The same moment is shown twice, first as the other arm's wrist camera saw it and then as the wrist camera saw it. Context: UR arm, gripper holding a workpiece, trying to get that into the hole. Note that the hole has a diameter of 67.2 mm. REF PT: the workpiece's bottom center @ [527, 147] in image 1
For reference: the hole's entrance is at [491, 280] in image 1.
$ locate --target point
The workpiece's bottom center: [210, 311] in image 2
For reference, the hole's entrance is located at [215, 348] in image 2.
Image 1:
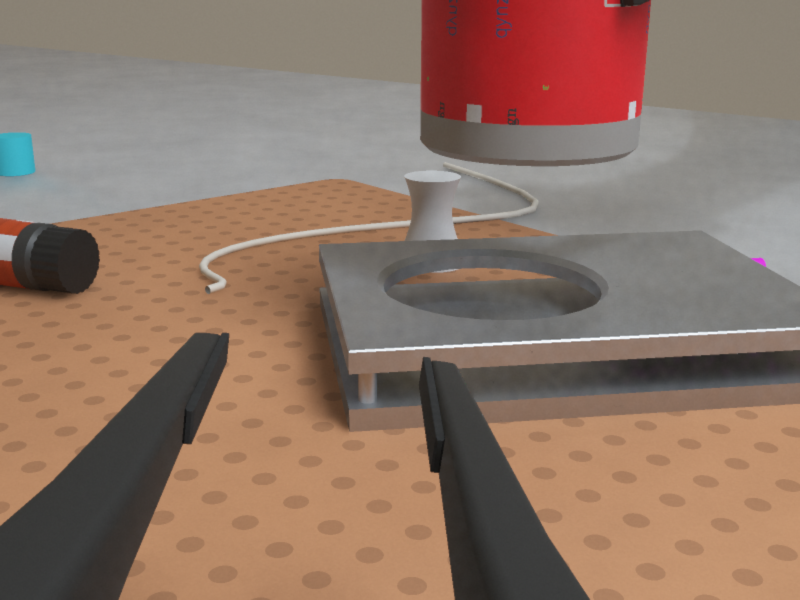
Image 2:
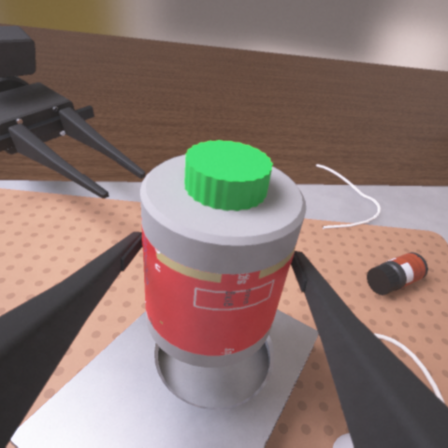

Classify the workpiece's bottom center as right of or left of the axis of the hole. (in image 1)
Right
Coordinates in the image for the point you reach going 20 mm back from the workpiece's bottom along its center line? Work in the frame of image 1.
[530, 78]
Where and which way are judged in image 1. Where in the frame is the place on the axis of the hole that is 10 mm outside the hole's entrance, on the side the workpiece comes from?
[492, 249]
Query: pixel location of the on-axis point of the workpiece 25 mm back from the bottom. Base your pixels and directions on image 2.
[214, 277]
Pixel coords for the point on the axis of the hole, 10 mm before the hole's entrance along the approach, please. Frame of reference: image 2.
[217, 338]
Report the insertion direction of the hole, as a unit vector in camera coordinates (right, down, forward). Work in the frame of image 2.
[-0.13, 0.79, 0.59]
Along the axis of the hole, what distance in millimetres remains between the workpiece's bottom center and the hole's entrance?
42 mm
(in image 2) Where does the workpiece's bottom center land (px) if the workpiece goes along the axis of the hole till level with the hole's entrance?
[204, 358]
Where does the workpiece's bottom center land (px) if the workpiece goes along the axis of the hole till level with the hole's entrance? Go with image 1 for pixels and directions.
[520, 280]
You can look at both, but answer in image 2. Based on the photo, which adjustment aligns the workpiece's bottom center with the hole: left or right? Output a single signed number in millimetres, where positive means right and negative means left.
6
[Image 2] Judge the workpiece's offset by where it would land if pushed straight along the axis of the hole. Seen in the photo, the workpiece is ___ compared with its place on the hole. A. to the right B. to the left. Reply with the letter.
B
